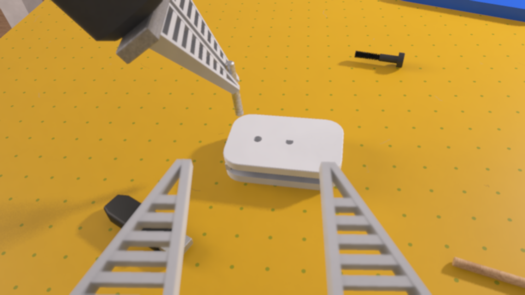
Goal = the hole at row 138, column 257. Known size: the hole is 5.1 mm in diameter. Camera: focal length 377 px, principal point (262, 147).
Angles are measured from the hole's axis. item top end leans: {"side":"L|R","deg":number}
{"side":"L","deg":3}
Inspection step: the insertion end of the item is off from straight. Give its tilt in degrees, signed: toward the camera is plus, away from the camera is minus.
3°
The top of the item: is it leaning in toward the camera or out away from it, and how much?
Out away from the camera, 3 degrees
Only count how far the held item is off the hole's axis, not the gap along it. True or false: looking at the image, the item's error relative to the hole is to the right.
False
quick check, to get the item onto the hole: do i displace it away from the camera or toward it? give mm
toward the camera, 4.3 mm
